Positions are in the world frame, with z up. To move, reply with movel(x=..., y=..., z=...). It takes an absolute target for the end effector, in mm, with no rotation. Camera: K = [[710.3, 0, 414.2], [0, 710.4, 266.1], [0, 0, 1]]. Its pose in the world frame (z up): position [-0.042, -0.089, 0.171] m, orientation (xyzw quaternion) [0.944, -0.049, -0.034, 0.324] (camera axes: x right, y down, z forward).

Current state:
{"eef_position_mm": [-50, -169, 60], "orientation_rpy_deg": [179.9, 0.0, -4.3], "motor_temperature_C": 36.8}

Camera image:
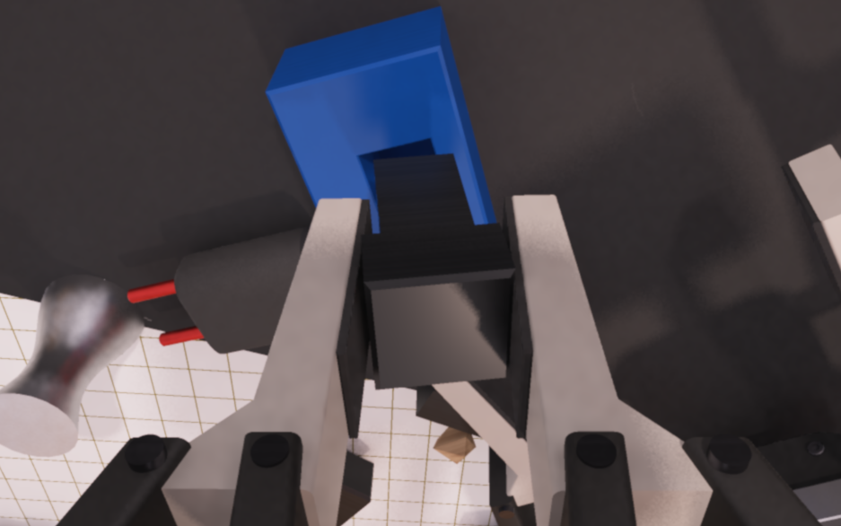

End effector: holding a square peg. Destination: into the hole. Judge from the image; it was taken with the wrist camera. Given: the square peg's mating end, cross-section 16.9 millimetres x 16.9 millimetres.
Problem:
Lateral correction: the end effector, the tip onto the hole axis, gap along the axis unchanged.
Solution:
movel(x=-53, y=-174, z=60)
